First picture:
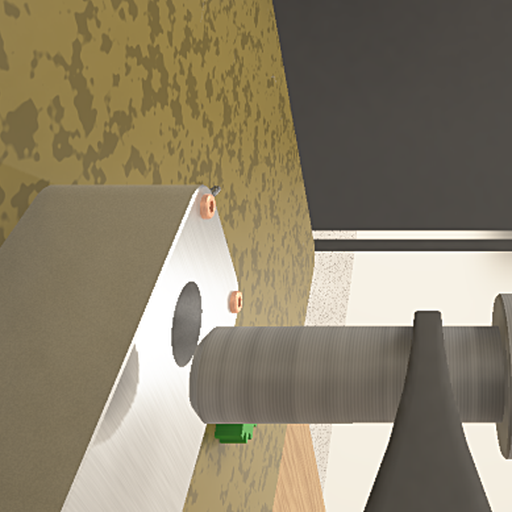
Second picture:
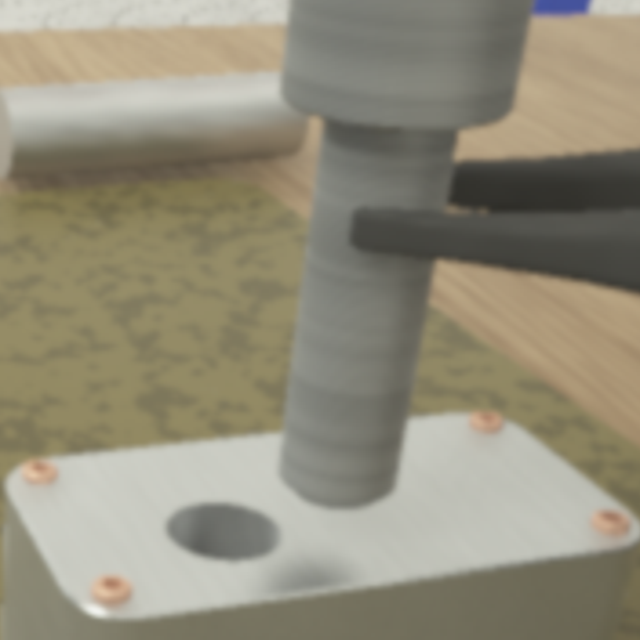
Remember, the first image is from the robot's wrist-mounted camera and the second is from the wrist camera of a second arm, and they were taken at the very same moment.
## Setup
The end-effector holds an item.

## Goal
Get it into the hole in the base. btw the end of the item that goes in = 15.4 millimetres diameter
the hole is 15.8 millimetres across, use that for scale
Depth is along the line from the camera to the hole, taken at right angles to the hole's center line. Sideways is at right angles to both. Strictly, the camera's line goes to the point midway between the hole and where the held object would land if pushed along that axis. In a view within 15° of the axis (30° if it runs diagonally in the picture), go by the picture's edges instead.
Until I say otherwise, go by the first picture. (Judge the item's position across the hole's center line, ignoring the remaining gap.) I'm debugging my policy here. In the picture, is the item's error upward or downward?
Downward
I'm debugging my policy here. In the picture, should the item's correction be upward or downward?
Upward
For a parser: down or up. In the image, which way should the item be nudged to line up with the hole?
up
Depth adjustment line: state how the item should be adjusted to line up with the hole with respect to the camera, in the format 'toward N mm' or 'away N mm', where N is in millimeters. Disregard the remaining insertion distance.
away 10.9 mm
